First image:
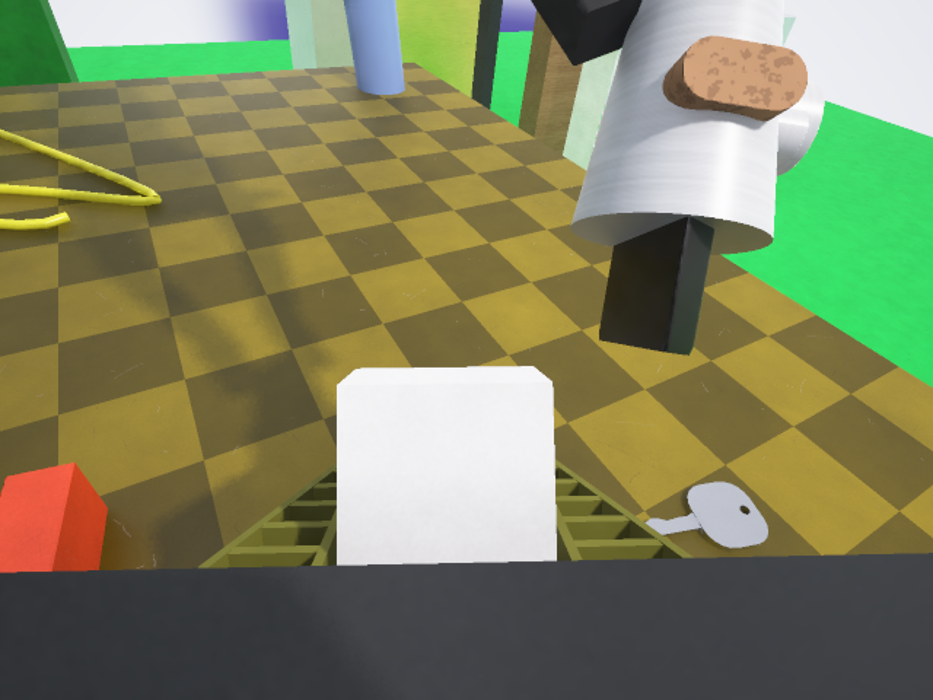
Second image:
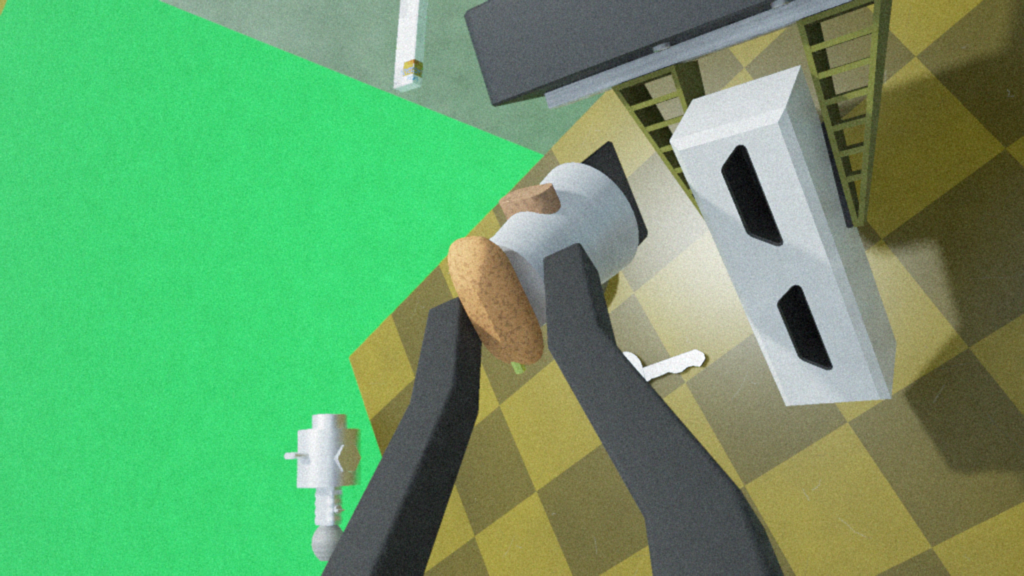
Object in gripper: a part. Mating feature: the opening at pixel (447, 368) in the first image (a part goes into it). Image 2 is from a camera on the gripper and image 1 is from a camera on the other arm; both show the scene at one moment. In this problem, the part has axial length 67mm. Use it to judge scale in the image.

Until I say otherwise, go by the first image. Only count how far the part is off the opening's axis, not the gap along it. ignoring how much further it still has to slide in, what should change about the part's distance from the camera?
make it farther
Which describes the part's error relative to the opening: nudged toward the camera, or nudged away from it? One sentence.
It's nudged toward the camera.
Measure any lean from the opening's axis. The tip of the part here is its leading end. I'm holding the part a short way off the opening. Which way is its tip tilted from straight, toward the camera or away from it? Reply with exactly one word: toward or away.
away
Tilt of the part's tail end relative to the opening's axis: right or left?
right
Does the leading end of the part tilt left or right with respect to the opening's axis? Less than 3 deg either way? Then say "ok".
left
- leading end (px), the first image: (643, 347)
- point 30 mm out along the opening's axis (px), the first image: (445, 212)
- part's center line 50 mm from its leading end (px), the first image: (698, 36)
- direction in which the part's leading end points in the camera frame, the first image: [-0.15, 0.99, 0.06]
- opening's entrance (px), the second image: (749, 199)
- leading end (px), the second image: (621, 189)
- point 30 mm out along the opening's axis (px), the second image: (725, 263)
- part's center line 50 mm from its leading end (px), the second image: (521, 279)
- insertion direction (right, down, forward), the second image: [0.40, -0.60, 0.69]
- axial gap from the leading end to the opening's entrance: 2.8 mm
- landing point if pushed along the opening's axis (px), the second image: (624, 184)
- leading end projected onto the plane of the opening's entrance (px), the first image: (644, 365)
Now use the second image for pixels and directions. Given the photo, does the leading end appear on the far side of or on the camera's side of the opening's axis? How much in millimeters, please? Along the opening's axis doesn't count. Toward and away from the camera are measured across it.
far side, 12.4 mm
